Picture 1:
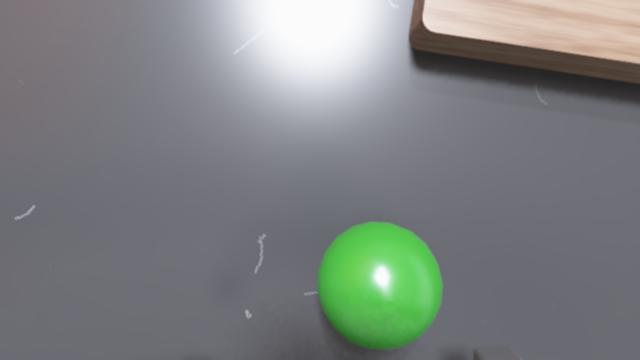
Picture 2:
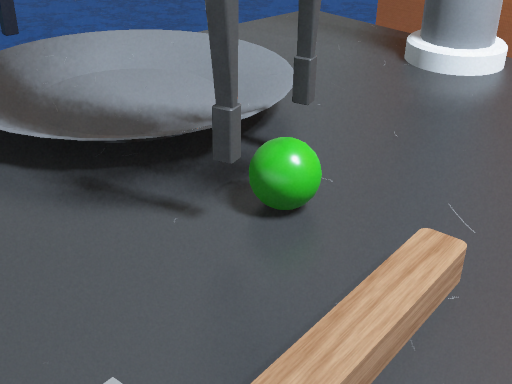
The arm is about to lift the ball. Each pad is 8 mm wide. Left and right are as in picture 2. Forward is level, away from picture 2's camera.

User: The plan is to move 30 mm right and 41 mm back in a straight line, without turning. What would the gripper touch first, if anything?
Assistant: Nothing
